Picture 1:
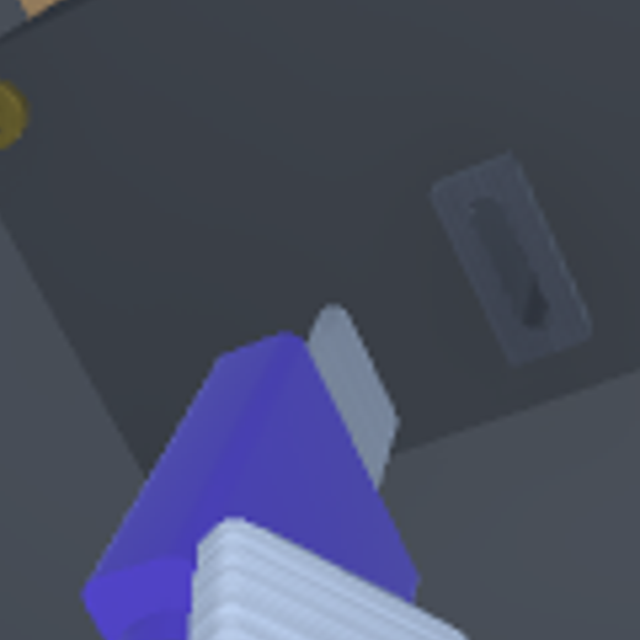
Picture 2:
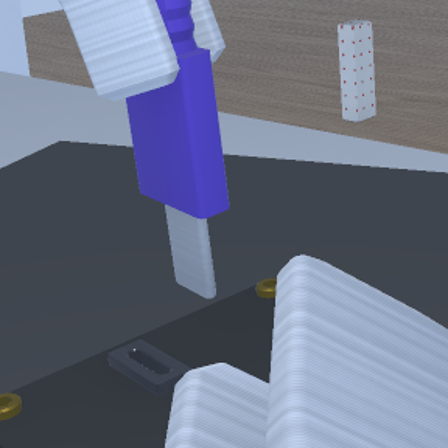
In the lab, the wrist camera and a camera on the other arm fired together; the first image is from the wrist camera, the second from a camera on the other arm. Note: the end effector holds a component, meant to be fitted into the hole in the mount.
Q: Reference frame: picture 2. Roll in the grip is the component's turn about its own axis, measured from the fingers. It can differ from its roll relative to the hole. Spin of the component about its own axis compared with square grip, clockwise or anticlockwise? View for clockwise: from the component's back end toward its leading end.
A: clockwise
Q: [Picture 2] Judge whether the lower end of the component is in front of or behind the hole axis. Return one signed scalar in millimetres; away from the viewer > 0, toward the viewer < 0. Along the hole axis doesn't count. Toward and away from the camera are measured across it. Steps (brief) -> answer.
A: Picture 2: leading end at (196, 288), hole at (148, 361)
Picture 1: leading end at (359, 368), hole at (511, 266)
Let g be the gap along the axis, d the offset away from picture 2's camera, and s the offset to the right in picture 2
s ≈ 10.8 mm
In picture 2 it looks 12.7 mm out along the axis: 0.88 g + 0.48 d - 0.01 s = 12.7
In picture 1 it looks 11.9 mm out along the axis: 0.39 g + 0.91 d + 0.11 s = 11.9
Solving: g = 10.6 mm, d = 7.2 mm
Answer: 7.2
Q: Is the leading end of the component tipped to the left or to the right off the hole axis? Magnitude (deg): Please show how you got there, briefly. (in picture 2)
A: Leading end at (196, 288)
30 mm back along its center line: (176, 151)
If it were straight, that would be at (182, 148)
The difference has a component of 6.0 px to the left
At about 5.18 px/mm, that's 6.0 / 5.18 = 1.2 mm
Its back end leans asin(1.2 / 30) = 2° that way, so its leading end points to the right
Answer: right, 2°
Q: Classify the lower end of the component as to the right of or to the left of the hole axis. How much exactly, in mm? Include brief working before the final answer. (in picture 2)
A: Leading end at (196, 288), hole at (148, 361)
Gap along the axis ≈ 10.9 mm
Pushed straight in, it lands at (200, 336)
Its miss has a component of 54.6 px to the right
Scale that way ≈ 5.04 px/mm
Offset = 54.6 / 5.04 = 10.8 mm
Answer: right, 10.8 mm
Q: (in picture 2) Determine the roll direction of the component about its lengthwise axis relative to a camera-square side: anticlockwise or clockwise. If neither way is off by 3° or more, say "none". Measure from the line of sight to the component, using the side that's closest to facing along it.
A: anticlockwise
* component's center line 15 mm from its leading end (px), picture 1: (329, 447)
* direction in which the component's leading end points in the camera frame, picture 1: [0.20, -0.34, 0.92]
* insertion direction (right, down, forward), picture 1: [0.24, -0.37, 0.90]
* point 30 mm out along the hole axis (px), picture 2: (132, 219)
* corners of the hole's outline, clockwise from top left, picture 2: (125, 353), (136, 347), (172, 369), (160, 375)
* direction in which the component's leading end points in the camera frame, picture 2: [0.08, 0.95, 0.29]
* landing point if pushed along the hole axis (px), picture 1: (383, 316)
